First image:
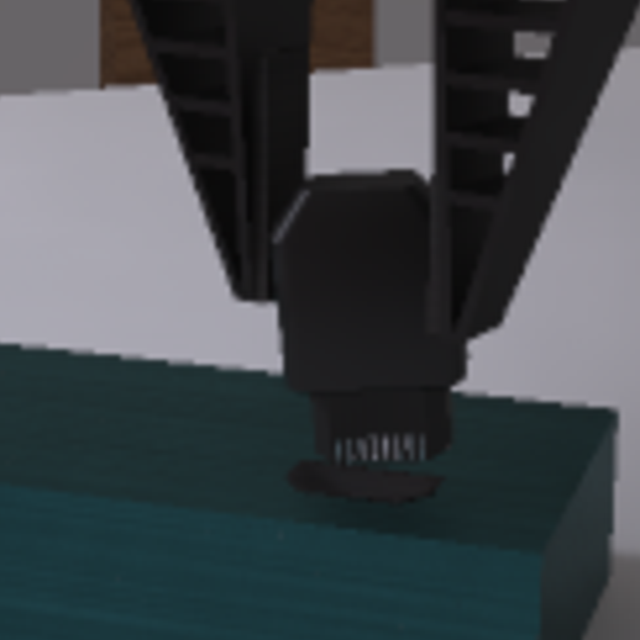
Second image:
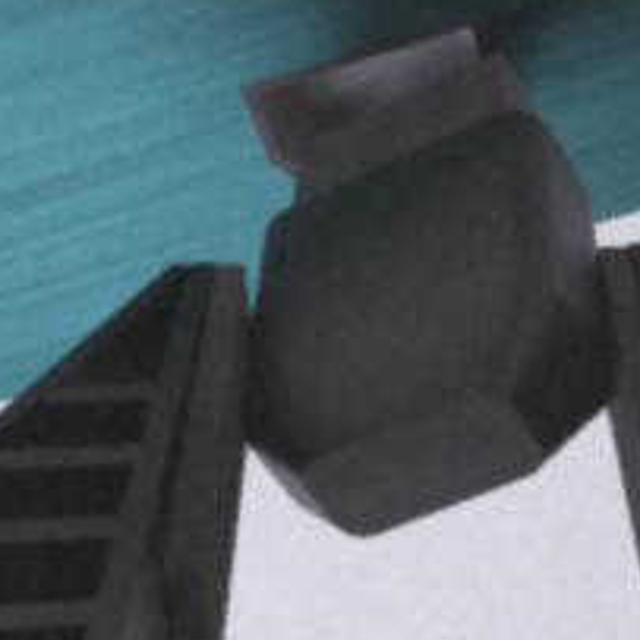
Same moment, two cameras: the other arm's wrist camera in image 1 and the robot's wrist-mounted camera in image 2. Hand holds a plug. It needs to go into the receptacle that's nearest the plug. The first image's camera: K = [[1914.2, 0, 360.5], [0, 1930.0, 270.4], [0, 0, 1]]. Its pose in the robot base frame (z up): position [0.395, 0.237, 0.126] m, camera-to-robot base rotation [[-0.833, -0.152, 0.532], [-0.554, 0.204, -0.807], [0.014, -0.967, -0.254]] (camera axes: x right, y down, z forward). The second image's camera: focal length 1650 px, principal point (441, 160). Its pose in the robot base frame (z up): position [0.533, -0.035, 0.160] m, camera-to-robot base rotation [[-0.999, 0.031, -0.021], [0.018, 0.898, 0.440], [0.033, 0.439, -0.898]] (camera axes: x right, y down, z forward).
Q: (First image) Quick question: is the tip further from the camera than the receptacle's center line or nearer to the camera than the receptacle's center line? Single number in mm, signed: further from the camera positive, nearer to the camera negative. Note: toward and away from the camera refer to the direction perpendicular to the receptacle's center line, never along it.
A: -2.2
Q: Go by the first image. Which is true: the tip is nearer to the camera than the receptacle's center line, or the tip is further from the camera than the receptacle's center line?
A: nearer
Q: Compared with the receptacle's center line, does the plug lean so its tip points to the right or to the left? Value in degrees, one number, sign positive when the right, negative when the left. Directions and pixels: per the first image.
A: 5.8
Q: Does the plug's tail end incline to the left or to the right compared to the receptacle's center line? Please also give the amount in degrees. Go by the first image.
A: 5.8° left
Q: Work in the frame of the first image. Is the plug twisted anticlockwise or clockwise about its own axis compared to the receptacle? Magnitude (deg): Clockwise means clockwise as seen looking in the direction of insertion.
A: 10.6° anticlockwise
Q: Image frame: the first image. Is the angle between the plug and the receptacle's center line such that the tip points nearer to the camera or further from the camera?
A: further
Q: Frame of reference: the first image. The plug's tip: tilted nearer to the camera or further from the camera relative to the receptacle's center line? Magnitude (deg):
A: 5.0° further
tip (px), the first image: (384, 447)
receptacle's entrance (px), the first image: (360, 483)
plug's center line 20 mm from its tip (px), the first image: (372, 313)
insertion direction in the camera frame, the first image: [-0.01, 0.97, 0.25]
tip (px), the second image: (428, 142)
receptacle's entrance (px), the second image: (381, 113)
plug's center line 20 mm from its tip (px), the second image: (425, 288)
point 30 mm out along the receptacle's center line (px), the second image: (381, 287)
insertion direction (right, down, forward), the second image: [-0.03, -0.44, 0.90]
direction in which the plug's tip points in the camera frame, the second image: [0.00, -0.55, 0.83]
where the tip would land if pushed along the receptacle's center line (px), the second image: (426, 112)
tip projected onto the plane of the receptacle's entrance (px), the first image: (383, 489)
